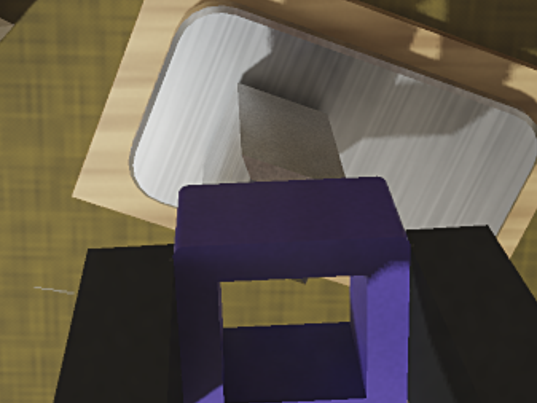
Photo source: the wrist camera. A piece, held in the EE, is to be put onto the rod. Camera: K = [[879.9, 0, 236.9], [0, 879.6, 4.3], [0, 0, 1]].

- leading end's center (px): [284, 269]
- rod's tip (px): [275, 229]
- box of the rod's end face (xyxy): [219, 179, 331, 277]
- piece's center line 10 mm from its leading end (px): [291, 320]
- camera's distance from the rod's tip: 12.2 cm
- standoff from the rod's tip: 7.0 mm
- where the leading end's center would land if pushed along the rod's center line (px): [281, 239]
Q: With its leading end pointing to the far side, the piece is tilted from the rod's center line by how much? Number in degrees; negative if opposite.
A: 0
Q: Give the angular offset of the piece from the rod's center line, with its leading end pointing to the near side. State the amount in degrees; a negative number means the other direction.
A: 0
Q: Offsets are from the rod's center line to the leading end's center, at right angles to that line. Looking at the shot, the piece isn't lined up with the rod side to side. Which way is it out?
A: Right
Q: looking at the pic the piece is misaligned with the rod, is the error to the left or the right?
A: to the right
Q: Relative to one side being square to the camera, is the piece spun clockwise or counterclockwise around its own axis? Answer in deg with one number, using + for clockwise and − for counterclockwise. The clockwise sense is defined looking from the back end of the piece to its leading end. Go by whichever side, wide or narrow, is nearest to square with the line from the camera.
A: +5
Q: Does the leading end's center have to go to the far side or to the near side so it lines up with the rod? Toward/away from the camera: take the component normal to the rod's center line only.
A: near side
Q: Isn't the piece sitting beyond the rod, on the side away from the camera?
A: Yes
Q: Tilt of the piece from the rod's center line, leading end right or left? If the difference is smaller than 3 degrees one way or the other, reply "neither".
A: neither
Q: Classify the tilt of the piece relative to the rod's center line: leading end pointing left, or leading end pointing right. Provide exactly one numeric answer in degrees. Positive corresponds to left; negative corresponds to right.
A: 0
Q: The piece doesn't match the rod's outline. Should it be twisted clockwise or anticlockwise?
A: clockwise
